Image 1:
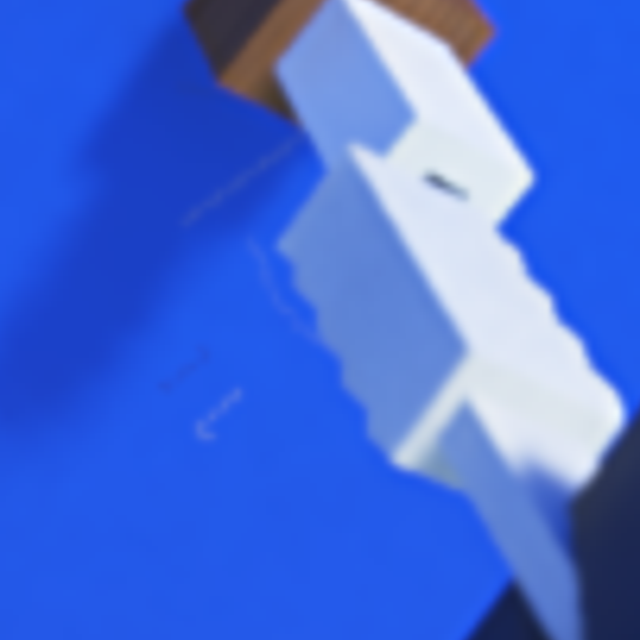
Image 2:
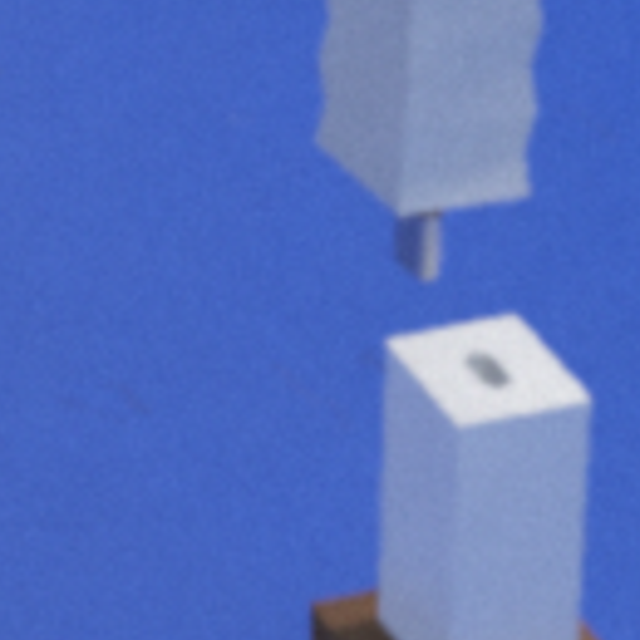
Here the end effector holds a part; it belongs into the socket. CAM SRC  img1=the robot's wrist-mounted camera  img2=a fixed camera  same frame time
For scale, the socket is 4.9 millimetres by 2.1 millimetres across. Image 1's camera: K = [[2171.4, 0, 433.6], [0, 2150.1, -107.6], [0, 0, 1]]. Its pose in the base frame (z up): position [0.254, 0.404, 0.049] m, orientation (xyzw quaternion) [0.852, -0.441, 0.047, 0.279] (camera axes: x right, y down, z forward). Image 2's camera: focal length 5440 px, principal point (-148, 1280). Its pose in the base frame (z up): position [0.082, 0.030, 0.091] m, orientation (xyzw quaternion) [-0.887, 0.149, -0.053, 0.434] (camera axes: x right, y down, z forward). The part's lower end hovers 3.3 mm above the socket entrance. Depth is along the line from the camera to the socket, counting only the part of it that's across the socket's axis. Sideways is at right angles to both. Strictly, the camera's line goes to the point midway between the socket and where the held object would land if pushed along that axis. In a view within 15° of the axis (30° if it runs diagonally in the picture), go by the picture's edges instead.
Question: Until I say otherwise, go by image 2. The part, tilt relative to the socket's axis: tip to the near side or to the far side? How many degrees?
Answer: 4.8 deg to the near side

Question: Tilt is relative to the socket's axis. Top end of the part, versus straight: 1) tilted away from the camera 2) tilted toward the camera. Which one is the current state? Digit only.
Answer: 1

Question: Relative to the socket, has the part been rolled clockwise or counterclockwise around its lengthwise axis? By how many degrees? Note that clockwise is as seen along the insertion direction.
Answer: Can't tell exactly from this view: probably between 12.0 deg clockwise and 20.0 deg counterclockwise. A closer look or another angle would help.

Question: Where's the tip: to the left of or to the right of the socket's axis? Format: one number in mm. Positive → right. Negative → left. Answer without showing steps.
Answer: -4.8

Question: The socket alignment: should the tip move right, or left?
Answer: Right

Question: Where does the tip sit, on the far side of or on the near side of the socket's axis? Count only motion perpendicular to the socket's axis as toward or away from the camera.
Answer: Far side

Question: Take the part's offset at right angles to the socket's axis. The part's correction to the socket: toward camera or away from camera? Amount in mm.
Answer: Toward camera, 7.3 mm.

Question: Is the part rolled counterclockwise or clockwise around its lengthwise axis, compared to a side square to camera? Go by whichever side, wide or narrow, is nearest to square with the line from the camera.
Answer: Counterclockwise
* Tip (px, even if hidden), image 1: (358, 185)
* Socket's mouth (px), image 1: (441, 191)
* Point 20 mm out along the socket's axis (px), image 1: (539, 353)
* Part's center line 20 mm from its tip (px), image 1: (446, 334)
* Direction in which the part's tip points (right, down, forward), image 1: [-0.31, -0.36, 0.88]
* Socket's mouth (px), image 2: (487, 369)
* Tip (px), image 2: (415, 267)
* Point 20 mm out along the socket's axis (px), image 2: (499, 77)
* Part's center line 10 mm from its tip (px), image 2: (424, 118)
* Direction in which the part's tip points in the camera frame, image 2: [0.00, 0.83, 0.55]
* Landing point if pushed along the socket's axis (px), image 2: (413, 312)
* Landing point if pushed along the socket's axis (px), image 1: (344, 161)

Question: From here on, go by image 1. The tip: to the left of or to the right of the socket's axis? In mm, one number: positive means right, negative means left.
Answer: -5.1
